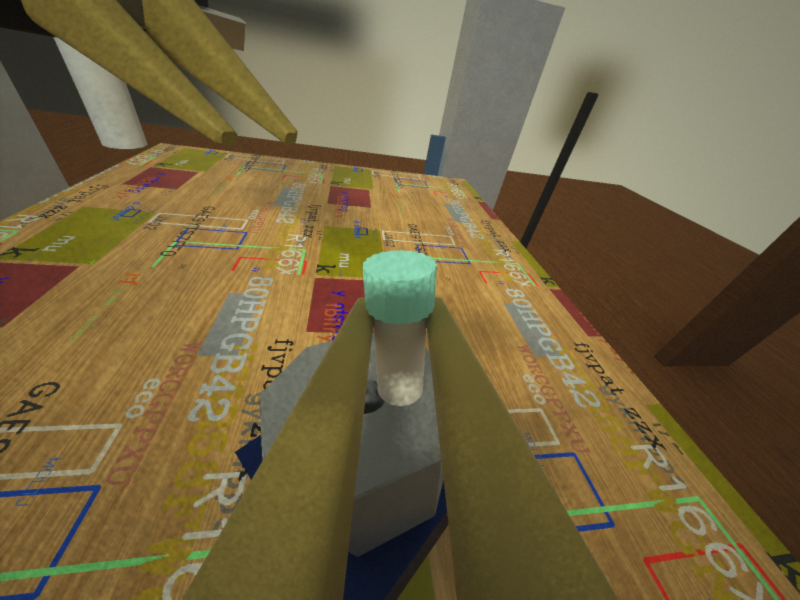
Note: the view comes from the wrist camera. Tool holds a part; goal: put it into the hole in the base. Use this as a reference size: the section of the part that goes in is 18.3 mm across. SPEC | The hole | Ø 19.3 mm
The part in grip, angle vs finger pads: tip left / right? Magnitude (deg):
0°
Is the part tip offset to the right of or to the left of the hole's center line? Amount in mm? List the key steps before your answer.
Tip at (400, 389), hole at (365, 395)
Gap along the axis ≈ 11.6 mm
Pushed straight in, it lands at (400, 408)
Its miss has a component of 34.7 px right
Scale that way ≈ 2.31 px/mm
Offset = 34.7 / 2.31 = 15.0 mm
=> 15.0 mm right
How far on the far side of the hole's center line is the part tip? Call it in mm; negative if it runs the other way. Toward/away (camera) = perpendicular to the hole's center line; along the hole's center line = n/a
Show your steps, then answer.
Tip at (400, 389), hole at (365, 395)
Gap along the axis ≈ 11.6 mm
Pushed straight in, it lands at (400, 408)
Its miss has a component of 15.0 px to the near side
Scale that way ≈ 1.86 px/mm
Offset = 15.0 / 1.86 = 8.1 mm
=> -8.1
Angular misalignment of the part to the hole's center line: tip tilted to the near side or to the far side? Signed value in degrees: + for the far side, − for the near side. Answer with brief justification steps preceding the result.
If it were straight, the part would be seen about 42° from end-on
It's seen about 42° from end-on
Its rear end leans 42 - 42 = 0°
=> 0
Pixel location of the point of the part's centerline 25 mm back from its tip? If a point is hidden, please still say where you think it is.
(400, 340)
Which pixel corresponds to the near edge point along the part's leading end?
(402, 405)
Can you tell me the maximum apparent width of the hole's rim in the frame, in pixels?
44
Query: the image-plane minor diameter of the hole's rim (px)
34
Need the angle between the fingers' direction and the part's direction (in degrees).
90
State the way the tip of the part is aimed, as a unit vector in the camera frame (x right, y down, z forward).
[0.00, 0.86, 0.52]
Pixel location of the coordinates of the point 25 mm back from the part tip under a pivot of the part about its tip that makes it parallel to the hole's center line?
(400, 340)
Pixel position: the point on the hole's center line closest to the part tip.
(363, 376)
